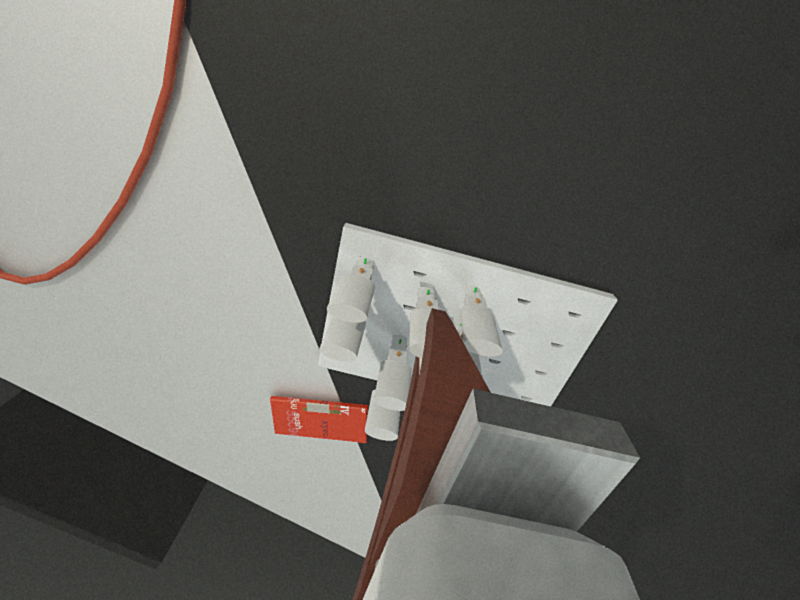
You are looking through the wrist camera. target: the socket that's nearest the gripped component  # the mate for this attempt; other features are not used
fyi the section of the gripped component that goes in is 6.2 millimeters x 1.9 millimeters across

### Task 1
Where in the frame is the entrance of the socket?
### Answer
(419, 274)
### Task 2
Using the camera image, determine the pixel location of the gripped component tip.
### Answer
(425, 284)
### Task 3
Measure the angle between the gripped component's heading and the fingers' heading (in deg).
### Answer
2 degrees
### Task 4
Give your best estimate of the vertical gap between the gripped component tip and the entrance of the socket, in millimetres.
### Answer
1 mm
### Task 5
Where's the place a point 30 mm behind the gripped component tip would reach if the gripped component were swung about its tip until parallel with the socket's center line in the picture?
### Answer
(424, 319)
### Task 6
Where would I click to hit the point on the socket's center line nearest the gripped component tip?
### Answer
(419, 275)
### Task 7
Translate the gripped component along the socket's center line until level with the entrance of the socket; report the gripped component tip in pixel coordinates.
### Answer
(425, 283)
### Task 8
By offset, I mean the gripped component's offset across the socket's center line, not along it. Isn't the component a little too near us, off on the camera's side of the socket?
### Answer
No
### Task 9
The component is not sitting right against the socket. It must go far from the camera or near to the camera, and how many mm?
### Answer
Near to the camera, by 4 mm.
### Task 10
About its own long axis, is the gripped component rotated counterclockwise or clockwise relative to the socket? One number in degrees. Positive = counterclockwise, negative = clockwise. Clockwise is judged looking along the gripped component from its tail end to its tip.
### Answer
1
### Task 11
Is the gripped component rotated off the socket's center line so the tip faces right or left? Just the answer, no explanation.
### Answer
left
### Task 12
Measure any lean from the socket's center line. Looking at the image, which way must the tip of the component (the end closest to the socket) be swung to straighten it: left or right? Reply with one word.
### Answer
right
